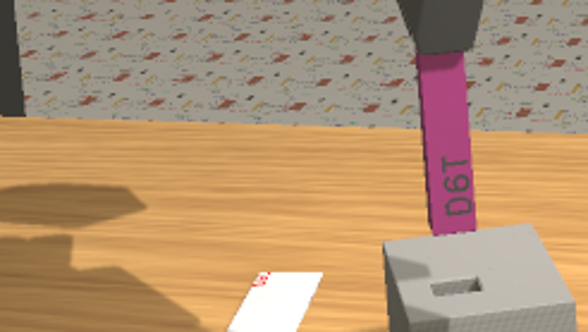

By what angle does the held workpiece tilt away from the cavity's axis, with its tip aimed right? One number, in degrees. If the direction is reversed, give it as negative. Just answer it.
0
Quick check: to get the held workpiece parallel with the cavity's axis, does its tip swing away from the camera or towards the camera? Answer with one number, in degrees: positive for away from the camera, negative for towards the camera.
0
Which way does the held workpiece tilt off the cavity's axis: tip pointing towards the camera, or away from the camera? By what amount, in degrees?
0 degrees
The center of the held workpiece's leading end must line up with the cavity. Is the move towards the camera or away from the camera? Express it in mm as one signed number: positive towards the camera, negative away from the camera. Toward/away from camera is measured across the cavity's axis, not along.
0
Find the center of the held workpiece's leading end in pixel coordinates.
(452, 228)
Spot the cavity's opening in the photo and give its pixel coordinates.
(455, 285)
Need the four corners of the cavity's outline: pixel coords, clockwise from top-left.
(429, 281), (475, 275), (481, 289), (434, 295)
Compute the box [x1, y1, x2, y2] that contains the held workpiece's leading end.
[428, 219, 477, 236]
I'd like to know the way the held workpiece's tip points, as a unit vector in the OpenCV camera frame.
[0.08, 0.99, 0.13]
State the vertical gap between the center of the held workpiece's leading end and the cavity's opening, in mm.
19 mm
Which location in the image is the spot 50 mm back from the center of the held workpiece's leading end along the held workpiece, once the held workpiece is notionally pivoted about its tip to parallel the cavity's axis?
(441, 76)
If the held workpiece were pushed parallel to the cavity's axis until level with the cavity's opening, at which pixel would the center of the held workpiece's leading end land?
(456, 285)
